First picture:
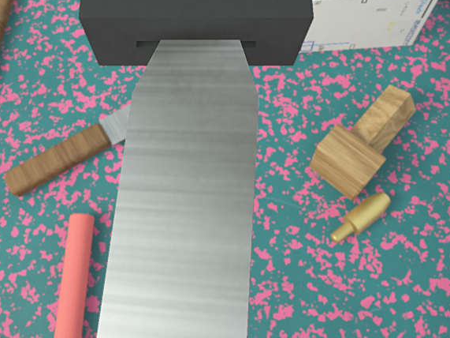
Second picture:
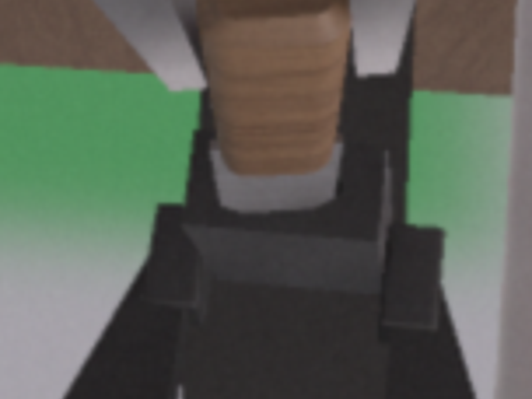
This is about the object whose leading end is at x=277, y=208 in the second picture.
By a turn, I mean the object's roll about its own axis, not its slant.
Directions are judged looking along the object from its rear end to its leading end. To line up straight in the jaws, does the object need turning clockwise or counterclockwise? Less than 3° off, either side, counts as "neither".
neither
